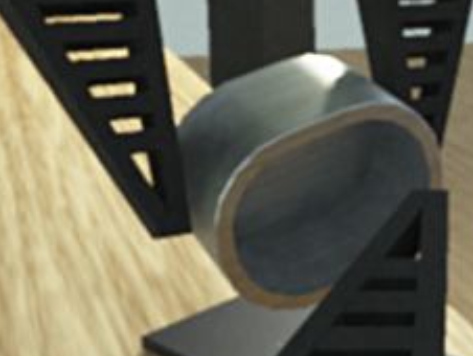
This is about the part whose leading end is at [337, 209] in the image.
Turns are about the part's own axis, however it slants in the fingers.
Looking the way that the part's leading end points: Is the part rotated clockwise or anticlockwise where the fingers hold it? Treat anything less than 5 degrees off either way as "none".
clockwise
